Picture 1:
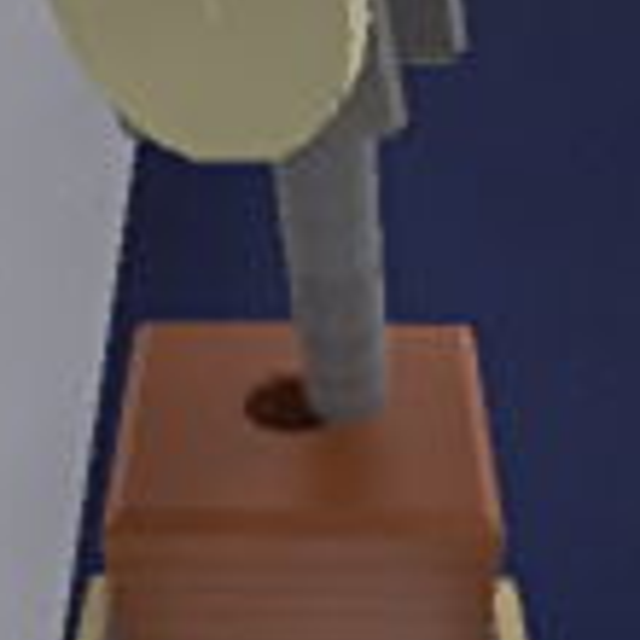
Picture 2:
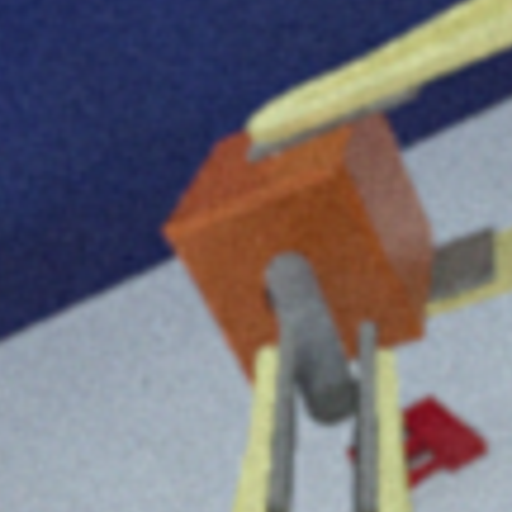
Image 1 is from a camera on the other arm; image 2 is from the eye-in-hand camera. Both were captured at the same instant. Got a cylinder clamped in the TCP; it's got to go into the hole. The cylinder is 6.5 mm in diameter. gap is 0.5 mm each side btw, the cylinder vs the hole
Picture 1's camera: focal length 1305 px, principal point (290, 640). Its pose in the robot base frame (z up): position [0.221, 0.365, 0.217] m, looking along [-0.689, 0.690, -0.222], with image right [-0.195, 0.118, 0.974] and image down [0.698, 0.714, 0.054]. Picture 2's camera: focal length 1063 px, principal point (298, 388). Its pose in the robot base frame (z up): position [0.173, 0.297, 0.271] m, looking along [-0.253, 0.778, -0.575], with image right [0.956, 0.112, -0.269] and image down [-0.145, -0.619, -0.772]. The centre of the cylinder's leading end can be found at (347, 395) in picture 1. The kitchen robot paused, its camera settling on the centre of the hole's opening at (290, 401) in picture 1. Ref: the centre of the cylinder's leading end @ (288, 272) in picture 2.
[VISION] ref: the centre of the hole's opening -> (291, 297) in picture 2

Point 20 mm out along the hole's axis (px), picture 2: (267, 367)
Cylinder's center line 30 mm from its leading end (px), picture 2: (324, 376)

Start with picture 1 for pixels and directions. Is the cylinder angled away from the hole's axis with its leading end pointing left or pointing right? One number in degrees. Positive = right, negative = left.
5

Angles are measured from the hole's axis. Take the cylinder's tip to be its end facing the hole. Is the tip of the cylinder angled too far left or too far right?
Too far right
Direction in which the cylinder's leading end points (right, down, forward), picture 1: [0.10, 0.48, 0.87]
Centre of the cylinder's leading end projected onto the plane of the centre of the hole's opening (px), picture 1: (346, 416)
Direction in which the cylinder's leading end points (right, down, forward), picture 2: [-0.15, -0.50, 0.86]

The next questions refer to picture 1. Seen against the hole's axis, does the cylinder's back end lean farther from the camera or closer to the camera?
Closer

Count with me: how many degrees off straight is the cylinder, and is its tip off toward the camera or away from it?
16 degrees, away from the camera.

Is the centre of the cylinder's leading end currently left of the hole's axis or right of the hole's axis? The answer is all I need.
Right

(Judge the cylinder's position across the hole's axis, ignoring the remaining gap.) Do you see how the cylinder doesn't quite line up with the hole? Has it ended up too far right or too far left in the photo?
It's ended up too far right.
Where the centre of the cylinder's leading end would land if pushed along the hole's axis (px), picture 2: (290, 266)

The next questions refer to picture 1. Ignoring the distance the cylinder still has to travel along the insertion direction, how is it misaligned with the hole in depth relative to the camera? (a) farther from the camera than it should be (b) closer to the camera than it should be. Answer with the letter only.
b
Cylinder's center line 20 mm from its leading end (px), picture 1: (328, 200)
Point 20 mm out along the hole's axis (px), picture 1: (290, 164)
